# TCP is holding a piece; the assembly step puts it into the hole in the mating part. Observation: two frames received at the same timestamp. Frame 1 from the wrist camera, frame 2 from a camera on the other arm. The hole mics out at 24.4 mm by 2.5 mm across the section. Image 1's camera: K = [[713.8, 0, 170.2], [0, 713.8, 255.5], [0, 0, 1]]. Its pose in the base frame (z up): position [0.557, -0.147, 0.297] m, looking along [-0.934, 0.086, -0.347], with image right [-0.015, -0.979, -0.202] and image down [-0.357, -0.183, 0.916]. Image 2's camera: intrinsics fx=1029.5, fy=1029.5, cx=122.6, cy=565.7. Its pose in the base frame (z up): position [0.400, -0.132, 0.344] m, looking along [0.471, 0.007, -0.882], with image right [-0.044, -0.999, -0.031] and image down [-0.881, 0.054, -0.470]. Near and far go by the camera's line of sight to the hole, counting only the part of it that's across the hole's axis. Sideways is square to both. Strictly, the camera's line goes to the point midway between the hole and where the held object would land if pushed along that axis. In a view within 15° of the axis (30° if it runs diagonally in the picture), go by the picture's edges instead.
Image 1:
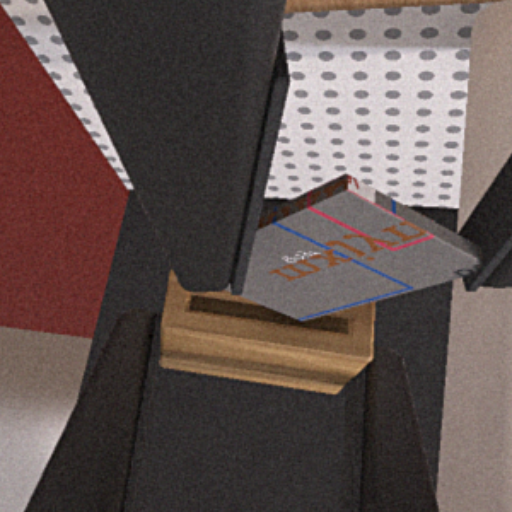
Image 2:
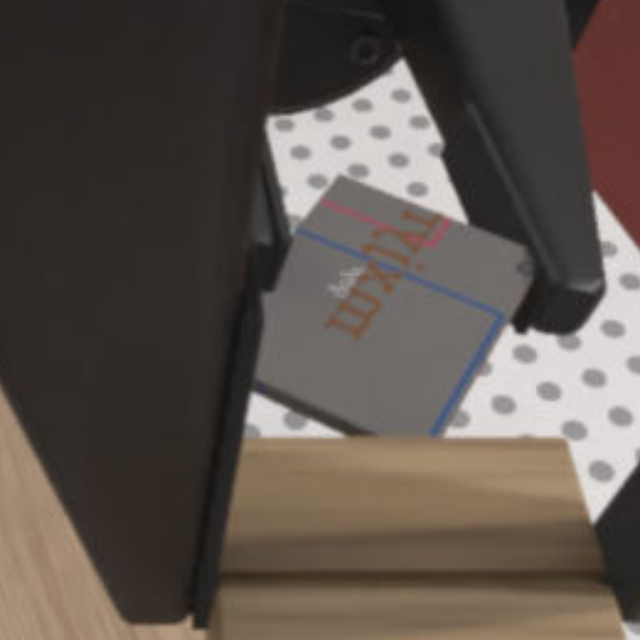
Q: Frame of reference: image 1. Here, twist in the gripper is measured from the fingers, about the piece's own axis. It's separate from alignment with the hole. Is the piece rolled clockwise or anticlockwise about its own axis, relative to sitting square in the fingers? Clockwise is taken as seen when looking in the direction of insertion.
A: Clockwise
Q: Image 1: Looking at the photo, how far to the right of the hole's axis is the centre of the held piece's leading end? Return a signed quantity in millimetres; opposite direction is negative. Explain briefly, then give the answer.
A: Leading end at (240, 290), hole at (269, 312)
Gap along the axis ≈ 6.9 mm
Pushed straight in, it lands at (235, 306)
Its miss has a component of 34.1 px to the left
Scale that way ≈ 6.59 px/mm
Offset = 34.1 / 6.59 = 5.2 mm
So: -5.2
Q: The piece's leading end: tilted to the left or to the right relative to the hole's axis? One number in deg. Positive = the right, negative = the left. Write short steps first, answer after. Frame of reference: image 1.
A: Leading end at (240, 290)
30 mm back along its center line: (410, 229)
If it were straight, that would be at (273, 188)
The difference has a component of 145.8 px to the right
At about 9.39 px/mm, that's 145.8 / 9.39 = 15.5 mm
Its rear end leans asin(15.5 / 30) = 31° that way, so its leading end points to the left
So: -31
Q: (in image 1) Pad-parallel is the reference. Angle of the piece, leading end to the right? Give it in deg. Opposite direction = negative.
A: -32
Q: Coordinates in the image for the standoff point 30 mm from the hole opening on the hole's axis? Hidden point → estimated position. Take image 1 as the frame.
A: (309, 226)
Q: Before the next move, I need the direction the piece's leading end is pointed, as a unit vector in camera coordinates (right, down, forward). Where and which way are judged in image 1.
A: [-0.55, 0.26, 0.79]
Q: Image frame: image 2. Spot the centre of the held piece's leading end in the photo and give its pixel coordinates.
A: (308, 412)
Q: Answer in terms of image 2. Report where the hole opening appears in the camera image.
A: (373, 469)
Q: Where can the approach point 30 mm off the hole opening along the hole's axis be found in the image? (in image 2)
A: (334, 241)
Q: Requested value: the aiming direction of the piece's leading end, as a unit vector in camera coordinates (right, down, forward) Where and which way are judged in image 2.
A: [-0.52, 0.72, -0.45]
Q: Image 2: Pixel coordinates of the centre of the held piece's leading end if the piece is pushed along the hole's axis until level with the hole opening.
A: (316, 470)
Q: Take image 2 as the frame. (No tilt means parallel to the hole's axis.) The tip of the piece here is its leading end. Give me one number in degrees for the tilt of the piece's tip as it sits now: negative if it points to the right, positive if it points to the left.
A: +31°
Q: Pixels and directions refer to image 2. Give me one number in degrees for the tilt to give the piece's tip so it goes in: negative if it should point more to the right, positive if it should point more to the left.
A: -31°
